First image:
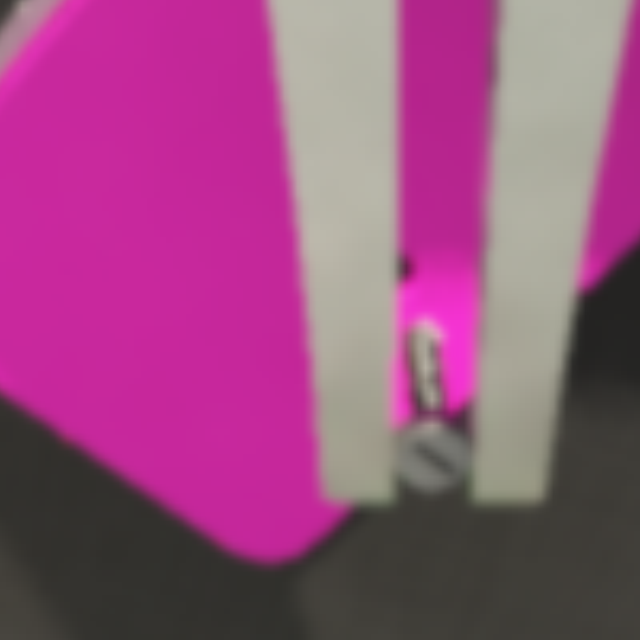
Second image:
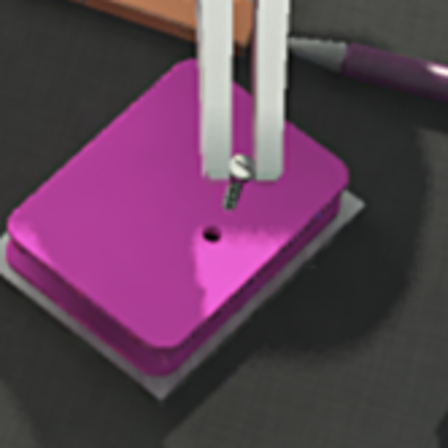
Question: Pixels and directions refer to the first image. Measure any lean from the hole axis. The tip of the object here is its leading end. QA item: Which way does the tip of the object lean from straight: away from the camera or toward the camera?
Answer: The tip leans 3° toward the camera.

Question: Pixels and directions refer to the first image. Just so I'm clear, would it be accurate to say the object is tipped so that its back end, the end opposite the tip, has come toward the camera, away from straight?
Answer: No

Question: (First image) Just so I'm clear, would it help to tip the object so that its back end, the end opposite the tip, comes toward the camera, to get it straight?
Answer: Yes

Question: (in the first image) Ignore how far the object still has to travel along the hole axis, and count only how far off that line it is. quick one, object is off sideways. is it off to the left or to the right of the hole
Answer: to the right

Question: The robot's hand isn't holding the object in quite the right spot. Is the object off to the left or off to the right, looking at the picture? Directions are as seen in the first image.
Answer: It's off to the right.
